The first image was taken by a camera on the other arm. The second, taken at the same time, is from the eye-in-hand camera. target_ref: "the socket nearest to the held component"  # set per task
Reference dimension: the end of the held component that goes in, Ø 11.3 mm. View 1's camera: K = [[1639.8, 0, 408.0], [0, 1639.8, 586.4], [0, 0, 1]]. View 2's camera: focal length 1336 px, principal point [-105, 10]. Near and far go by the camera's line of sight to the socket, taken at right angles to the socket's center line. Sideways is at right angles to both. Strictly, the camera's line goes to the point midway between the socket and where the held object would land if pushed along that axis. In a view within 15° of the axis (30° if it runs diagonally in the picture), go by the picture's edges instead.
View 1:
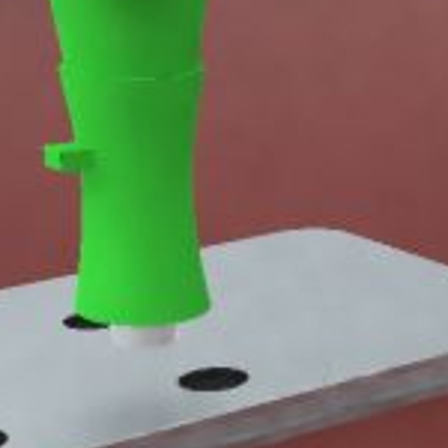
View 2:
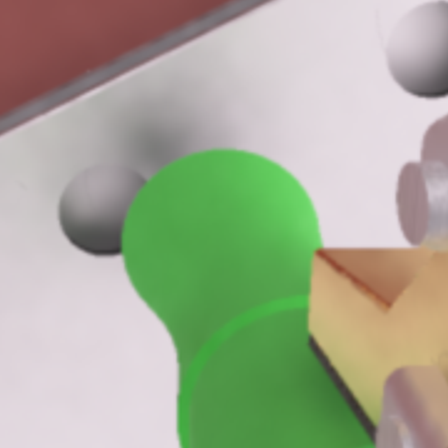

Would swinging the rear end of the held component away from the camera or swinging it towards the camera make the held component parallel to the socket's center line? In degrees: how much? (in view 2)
away, 1.6°

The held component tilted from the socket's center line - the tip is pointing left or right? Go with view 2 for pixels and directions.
right

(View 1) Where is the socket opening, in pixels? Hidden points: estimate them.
[213, 379]

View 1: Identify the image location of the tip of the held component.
[144, 339]

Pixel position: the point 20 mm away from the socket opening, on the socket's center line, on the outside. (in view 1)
[203, 269]

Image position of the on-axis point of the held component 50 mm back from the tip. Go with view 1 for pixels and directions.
[130, 40]

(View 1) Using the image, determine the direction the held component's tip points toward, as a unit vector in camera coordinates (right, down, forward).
[-0.03, 0.90, 0.44]

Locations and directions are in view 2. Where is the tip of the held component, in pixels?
[211, 223]

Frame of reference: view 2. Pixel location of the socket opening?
[107, 210]

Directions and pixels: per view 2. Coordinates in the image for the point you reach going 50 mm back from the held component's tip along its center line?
[319, 441]

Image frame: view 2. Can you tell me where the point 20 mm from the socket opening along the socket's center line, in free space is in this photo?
[136, 274]

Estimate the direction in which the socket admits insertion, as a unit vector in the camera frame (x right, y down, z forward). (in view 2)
[-0.01, -0.22, 0.98]

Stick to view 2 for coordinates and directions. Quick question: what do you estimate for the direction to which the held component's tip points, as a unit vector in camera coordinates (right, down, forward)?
[0.04, -0.22, 0.97]

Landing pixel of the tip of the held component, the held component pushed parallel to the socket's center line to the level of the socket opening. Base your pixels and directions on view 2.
[194, 198]

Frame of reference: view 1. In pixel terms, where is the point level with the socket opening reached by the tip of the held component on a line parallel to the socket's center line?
[149, 387]

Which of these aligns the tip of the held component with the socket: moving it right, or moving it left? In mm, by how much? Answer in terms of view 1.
right, 11.3 mm

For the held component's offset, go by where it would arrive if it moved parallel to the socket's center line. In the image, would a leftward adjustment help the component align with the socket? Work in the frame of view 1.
No
